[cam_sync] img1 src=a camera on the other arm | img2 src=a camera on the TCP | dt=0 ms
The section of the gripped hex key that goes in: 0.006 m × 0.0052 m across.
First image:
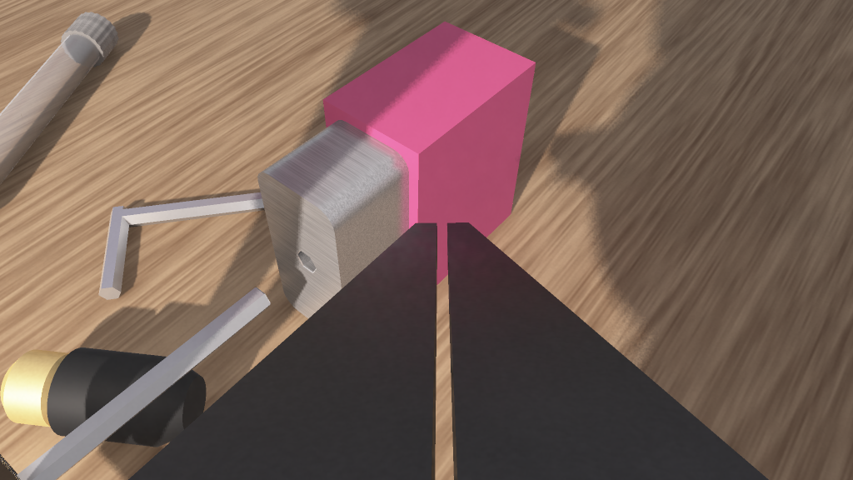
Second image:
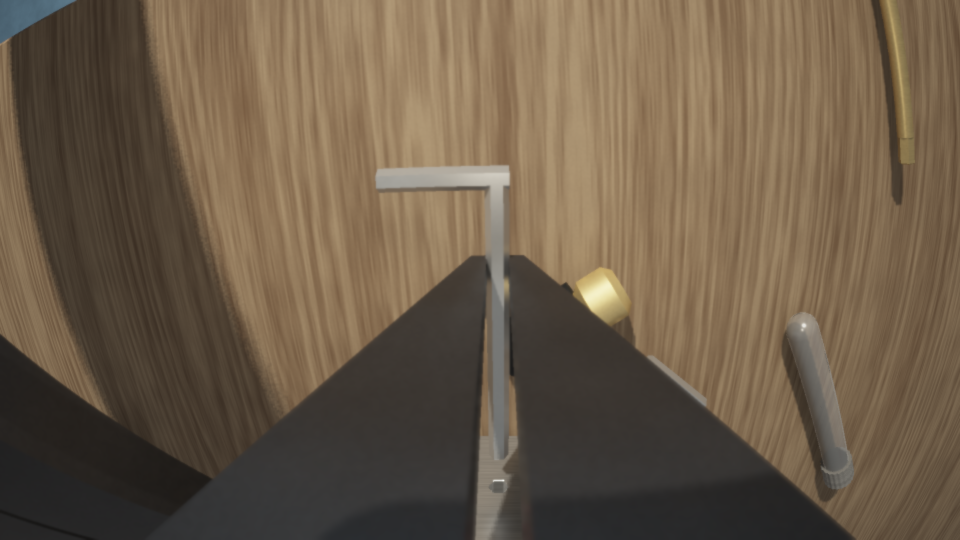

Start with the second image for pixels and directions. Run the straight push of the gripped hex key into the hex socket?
Yes. It's lined up and straight, so push it straight in.
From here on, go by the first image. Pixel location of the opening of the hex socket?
(306, 261)
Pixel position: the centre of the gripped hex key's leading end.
(262, 296)
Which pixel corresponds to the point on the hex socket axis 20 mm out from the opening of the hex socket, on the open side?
(241, 313)
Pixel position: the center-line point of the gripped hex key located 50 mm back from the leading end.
(63, 456)
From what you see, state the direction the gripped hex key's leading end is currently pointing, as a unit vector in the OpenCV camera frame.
[0.64, -0.57, 0.52]
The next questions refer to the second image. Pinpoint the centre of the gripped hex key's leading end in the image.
(498, 455)
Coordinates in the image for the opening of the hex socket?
(498, 486)
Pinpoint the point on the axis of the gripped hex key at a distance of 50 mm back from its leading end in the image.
(497, 306)
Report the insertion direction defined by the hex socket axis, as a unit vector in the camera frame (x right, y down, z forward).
[0.02, 0.95, 0.31]
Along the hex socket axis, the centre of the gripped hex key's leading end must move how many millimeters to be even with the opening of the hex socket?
14 mm
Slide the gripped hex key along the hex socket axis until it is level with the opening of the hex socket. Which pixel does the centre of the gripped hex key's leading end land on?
(498, 486)
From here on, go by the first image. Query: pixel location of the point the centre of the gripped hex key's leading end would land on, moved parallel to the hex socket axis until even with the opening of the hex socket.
(306, 261)
